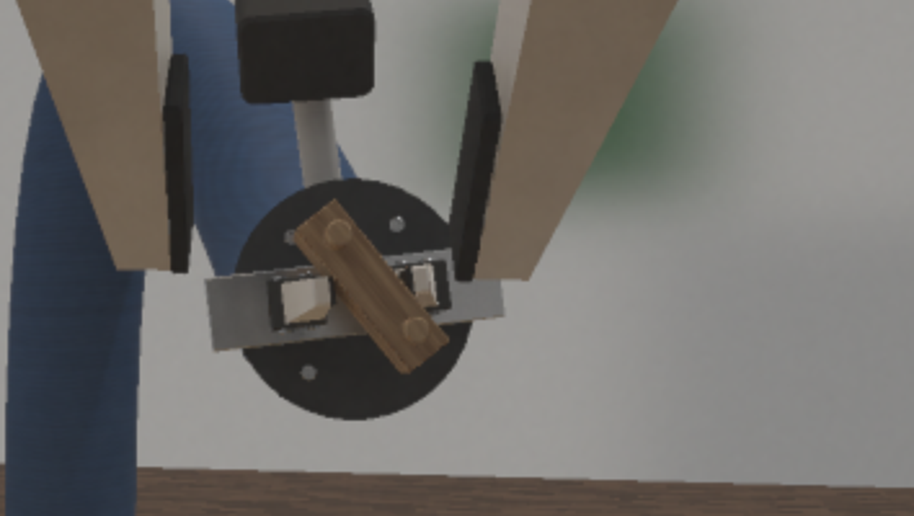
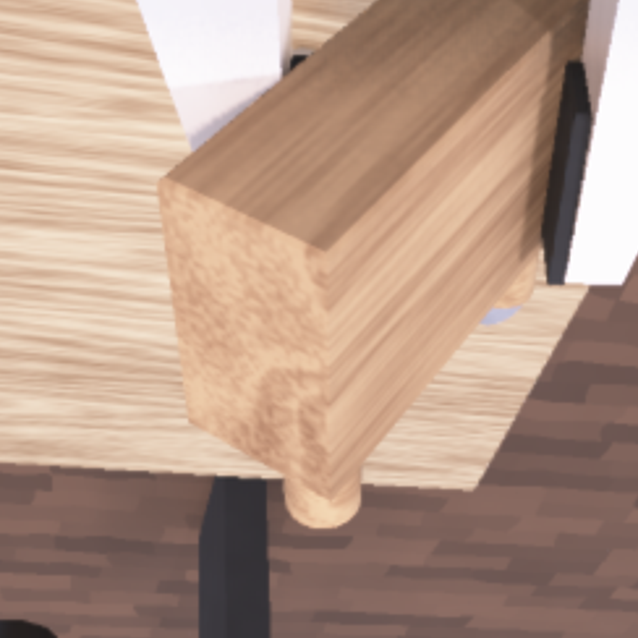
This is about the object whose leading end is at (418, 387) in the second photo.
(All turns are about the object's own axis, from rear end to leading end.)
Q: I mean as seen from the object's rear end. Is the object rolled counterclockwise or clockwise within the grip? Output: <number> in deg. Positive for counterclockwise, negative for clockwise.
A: -32
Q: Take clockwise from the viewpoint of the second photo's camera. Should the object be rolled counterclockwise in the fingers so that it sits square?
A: yes
